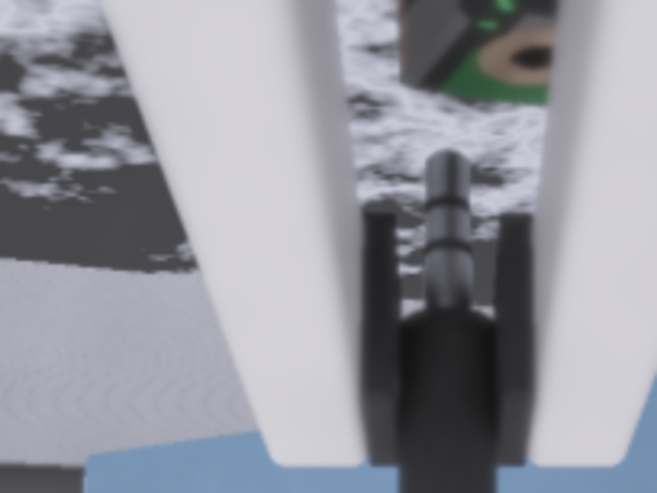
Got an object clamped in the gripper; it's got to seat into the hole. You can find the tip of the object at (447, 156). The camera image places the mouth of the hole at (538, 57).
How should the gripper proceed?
Tilt the object's tail end 7° farther from the camera, pivoting on its tip. Shift the object 6.8 mm right and 15.6 mm closer to the camera. Then guide it straight in.
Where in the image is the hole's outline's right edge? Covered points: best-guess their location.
(566, 55)
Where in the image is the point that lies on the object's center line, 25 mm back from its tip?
(447, 467)
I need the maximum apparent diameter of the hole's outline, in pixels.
58 px
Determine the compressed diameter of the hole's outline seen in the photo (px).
26 px
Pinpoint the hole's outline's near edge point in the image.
(538, 44)
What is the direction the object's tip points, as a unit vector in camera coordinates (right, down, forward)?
[0.00, -0.94, 0.34]
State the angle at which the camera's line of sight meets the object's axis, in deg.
61°
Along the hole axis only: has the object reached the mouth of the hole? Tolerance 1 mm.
yes
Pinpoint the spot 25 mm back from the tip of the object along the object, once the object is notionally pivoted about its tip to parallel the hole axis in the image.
(459, 476)
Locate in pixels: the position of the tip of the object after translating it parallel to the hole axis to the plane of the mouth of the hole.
(447, 152)
